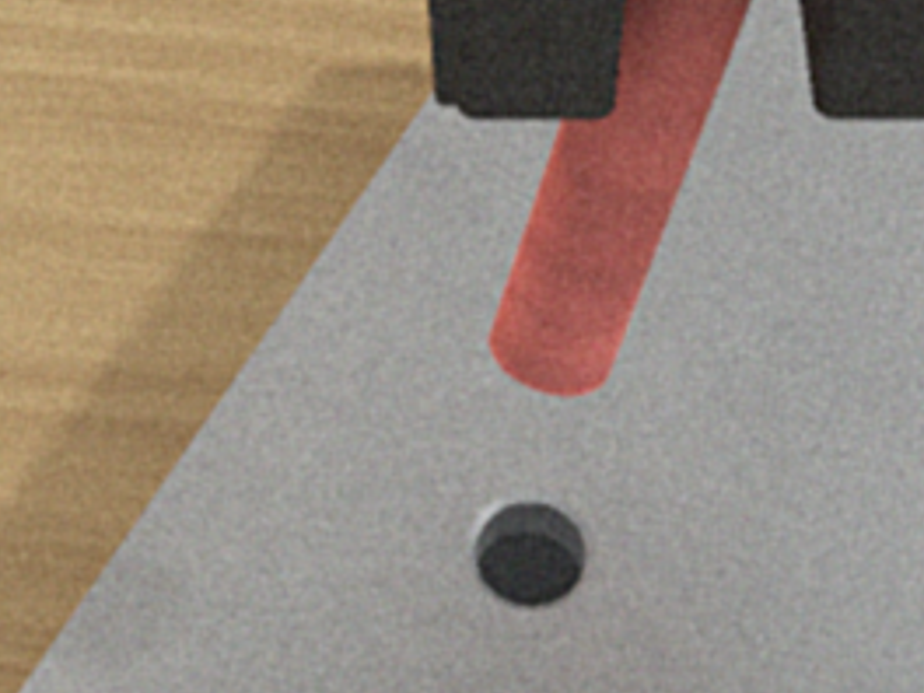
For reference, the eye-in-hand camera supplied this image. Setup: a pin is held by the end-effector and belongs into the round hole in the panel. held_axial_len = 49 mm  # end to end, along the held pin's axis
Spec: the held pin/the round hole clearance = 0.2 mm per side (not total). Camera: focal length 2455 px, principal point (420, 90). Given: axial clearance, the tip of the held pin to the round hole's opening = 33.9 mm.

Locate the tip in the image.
(549, 351)

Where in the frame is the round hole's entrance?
(530, 550)

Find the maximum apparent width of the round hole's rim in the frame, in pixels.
113

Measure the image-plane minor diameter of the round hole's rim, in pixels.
104

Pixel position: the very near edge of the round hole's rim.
(525, 603)

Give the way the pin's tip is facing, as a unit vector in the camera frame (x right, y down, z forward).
[-0.23, 0.79, 0.57]

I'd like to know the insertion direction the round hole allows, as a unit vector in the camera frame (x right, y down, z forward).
[0.00, 0.56, 0.83]

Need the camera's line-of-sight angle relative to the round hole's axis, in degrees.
23.3

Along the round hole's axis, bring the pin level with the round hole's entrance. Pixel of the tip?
(531, 550)

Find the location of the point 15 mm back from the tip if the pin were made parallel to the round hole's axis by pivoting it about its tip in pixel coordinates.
(560, 240)

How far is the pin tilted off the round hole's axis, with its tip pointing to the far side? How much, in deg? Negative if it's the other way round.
-21.5

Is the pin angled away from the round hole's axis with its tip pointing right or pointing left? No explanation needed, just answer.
left

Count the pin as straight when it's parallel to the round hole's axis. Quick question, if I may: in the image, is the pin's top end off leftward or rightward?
It is off 11.1° rightward.
